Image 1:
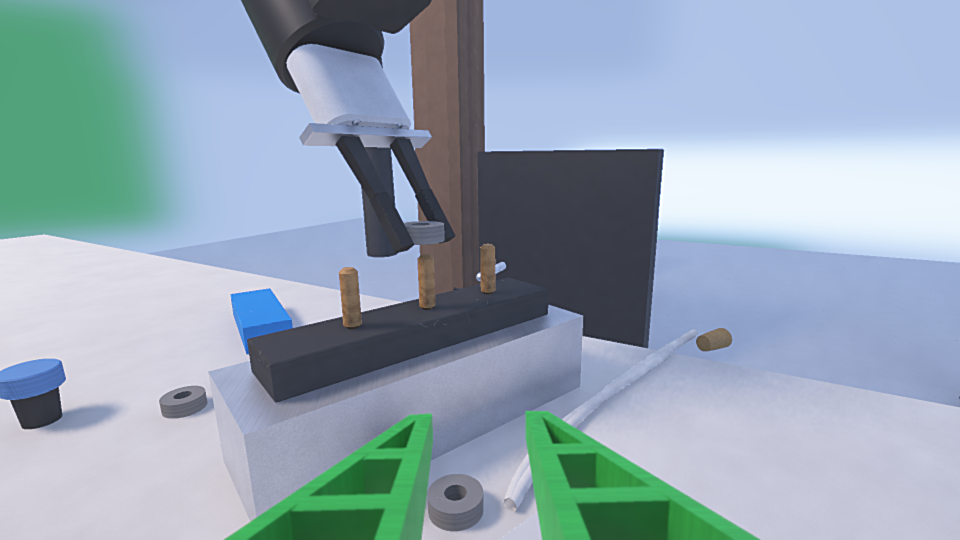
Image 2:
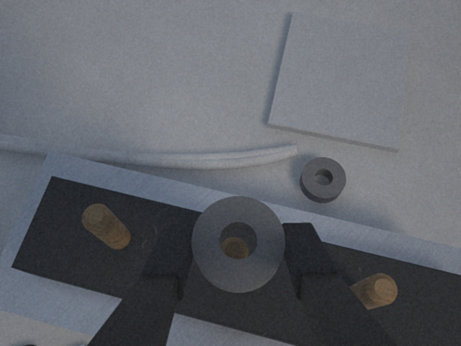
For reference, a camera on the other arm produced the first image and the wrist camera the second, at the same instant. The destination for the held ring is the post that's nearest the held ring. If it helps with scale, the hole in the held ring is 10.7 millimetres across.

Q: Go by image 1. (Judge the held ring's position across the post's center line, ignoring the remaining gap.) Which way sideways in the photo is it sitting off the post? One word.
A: left

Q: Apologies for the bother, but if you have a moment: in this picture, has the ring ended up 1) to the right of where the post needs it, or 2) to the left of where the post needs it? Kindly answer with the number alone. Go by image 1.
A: 2

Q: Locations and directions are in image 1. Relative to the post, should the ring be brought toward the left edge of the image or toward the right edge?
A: It should be brought toward the right edge.
